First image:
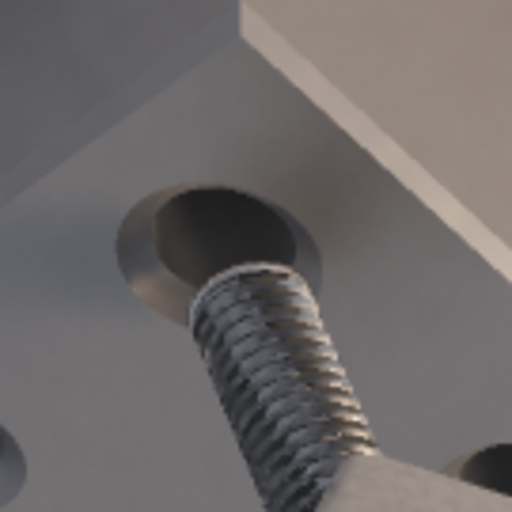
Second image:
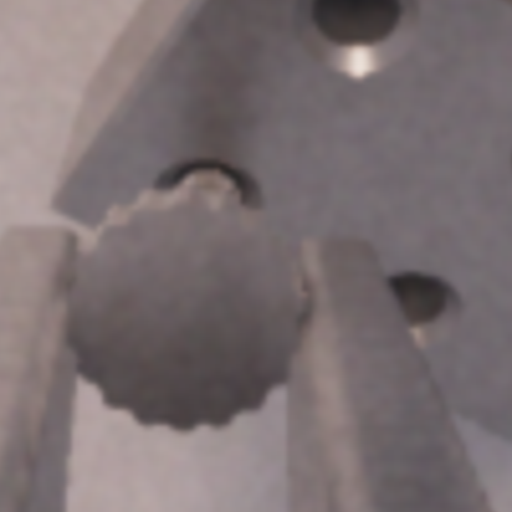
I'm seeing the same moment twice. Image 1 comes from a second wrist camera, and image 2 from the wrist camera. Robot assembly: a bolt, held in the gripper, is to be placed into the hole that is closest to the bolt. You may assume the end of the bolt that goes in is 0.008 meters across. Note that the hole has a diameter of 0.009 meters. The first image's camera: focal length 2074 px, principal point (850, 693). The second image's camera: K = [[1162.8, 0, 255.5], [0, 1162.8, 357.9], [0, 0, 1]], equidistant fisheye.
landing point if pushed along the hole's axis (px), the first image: (251, 273)
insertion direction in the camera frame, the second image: [0.06, -0.72, 0.70]
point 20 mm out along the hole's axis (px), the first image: (180, 492)
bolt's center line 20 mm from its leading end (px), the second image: (196, 253)
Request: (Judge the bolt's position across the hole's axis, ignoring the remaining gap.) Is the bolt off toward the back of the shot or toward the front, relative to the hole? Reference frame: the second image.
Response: Toward the front
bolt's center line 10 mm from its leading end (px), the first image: (298, 423)
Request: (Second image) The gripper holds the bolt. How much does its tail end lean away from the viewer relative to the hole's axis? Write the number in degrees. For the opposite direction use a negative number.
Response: -25
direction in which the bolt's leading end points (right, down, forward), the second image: [0.01, -0.36, 0.93]
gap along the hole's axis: 3 mm
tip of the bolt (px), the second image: (206, 203)
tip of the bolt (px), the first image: (247, 301)
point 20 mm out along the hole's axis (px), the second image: (189, 326)
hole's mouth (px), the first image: (220, 262)
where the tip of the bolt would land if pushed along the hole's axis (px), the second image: (208, 188)
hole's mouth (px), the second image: (207, 202)
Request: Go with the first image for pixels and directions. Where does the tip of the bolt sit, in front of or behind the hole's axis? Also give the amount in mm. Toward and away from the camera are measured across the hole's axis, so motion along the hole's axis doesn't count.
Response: 0 mm
